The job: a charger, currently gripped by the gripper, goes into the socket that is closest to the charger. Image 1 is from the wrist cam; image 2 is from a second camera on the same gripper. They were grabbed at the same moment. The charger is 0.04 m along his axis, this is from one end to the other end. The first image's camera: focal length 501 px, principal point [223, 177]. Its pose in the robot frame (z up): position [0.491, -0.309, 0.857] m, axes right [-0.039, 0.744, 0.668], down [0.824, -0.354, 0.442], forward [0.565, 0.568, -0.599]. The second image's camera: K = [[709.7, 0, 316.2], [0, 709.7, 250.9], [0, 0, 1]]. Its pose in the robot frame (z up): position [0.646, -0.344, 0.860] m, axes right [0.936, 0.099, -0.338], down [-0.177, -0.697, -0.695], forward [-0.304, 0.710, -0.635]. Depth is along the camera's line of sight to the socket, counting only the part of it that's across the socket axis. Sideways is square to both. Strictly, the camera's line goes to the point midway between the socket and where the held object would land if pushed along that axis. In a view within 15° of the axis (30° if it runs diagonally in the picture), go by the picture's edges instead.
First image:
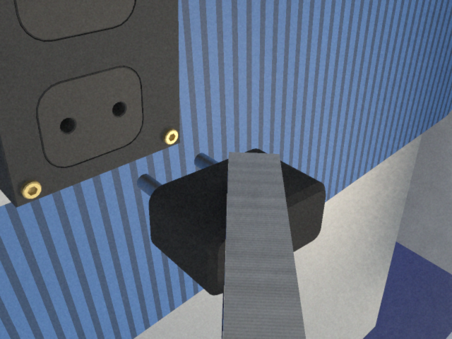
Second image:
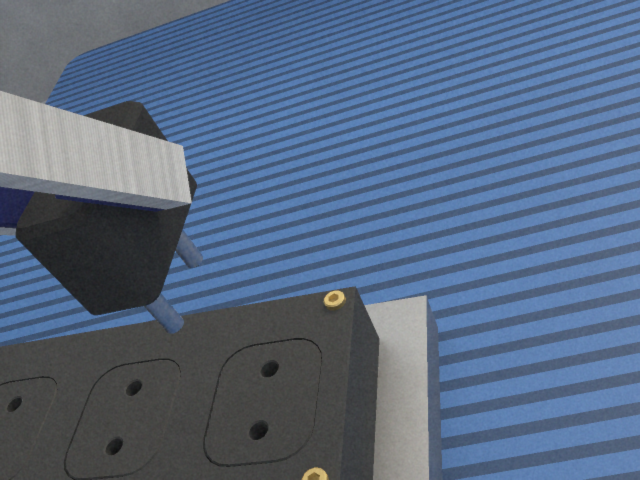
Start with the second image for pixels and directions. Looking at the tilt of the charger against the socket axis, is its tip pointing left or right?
Right
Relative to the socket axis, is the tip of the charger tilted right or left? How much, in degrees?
3.6° right
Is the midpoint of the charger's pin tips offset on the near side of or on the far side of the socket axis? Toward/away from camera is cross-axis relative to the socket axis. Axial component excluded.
Far side
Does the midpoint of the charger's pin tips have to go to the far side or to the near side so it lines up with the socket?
Near side
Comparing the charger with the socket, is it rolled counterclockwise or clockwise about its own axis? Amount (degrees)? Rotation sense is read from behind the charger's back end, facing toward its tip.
1.3° clockwise
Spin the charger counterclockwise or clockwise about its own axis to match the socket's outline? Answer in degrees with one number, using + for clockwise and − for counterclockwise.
-1.3
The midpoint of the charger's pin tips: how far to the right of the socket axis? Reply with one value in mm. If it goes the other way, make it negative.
-0.9
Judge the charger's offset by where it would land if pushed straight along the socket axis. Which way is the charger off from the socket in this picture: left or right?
left
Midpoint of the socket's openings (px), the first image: [94, 117]
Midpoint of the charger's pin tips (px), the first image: [172, 169]
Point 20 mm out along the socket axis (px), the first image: [128, 141]
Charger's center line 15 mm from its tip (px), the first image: [205, 192]
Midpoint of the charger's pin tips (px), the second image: [186, 293]
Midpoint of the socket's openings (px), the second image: [263, 398]
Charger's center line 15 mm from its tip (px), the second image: [150, 248]
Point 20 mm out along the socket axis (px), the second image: [231, 352]
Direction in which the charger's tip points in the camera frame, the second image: [0.39, 0.66, 0.64]
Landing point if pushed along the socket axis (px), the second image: [259, 398]
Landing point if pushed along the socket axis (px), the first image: [94, 114]
